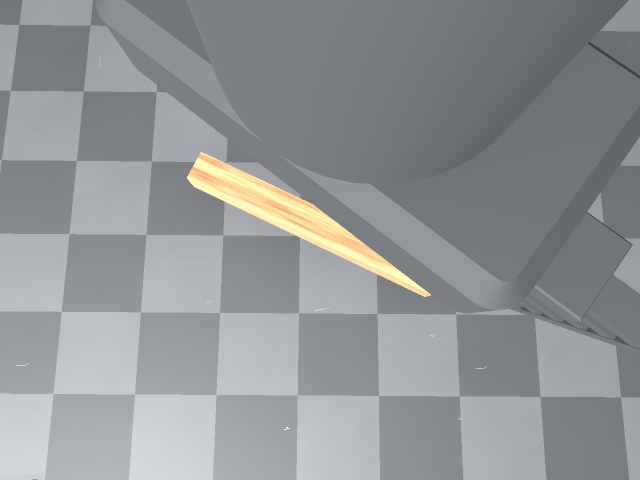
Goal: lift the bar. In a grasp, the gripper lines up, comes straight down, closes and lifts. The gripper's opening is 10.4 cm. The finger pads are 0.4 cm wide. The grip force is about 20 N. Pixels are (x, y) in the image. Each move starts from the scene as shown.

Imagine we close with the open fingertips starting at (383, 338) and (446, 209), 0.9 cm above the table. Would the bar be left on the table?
No

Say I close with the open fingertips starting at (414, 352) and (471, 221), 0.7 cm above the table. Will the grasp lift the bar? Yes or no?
No

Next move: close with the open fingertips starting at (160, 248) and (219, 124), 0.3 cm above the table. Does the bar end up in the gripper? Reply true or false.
false

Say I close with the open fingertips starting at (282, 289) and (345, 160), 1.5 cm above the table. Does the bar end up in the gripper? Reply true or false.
true

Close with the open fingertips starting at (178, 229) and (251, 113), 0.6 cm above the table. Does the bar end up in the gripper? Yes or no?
Yes

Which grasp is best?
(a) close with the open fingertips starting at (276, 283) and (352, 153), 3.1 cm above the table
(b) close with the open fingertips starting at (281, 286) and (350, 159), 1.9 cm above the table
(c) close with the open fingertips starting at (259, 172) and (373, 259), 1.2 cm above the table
(b)

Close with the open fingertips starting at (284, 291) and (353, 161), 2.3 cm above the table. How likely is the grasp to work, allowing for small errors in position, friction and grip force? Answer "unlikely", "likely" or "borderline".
borderline
